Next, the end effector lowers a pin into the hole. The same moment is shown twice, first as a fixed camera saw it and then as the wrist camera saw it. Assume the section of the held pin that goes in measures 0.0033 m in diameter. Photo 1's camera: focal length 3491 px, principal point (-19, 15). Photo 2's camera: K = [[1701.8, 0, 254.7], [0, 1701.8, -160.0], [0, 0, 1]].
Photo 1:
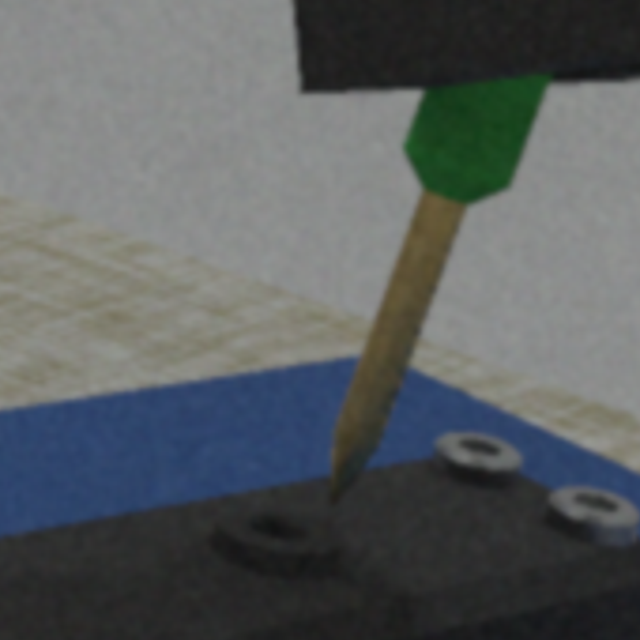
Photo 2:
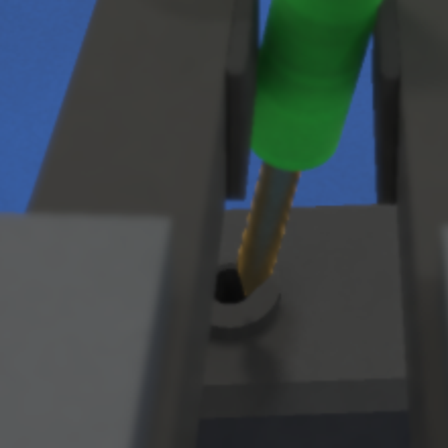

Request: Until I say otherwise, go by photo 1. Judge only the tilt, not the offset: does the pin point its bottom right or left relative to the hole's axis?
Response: Left
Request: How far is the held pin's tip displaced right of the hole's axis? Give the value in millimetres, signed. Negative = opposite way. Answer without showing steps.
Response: 3.2
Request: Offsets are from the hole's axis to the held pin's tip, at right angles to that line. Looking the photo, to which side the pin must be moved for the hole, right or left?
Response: Left
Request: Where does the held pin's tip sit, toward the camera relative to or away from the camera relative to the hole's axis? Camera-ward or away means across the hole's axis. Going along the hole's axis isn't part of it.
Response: Toward
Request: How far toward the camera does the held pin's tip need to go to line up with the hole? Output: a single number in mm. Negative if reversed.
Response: -0.7
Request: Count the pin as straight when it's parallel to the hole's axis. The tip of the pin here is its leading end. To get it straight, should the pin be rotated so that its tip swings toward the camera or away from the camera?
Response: Away from the camera
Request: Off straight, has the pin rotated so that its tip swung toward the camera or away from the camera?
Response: Toward the camera
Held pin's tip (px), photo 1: (331, 504)
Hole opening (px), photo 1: (279, 527)
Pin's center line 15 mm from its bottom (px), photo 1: (406, 301)
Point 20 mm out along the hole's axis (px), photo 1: (330, 250)
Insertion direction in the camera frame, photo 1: [-0.15, 0.96, 0.23]
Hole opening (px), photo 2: (230, 284)
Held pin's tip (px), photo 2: (247, 293)
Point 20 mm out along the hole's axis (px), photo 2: (224, 140)
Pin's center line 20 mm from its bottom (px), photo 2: (282, 164)
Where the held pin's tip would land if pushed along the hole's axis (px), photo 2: (248, 311)
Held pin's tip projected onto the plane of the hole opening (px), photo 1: (325, 540)
